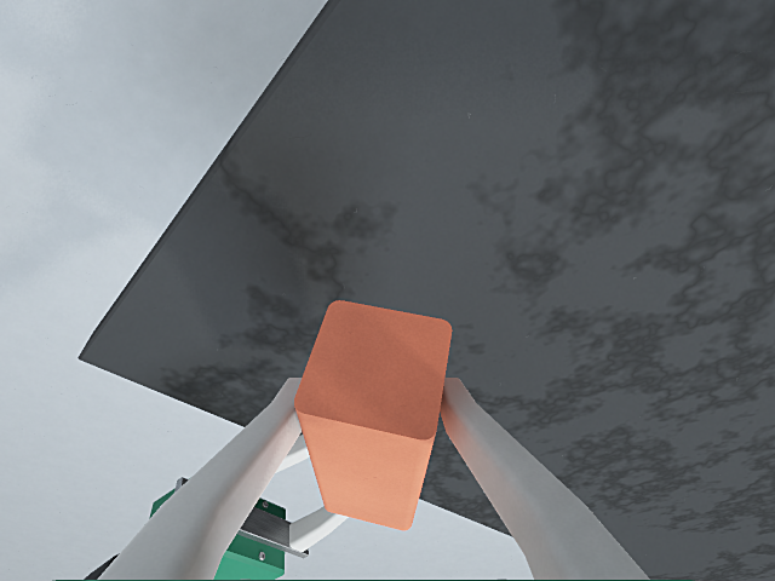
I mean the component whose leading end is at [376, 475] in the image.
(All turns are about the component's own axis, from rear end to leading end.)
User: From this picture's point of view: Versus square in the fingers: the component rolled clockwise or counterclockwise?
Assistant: Clockwise

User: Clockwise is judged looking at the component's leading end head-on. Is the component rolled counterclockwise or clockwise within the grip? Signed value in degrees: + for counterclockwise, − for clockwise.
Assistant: 13

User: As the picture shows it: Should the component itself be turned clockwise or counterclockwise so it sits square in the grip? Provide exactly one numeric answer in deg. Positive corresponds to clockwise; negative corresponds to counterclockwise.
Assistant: -13

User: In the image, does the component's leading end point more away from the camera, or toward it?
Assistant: Away
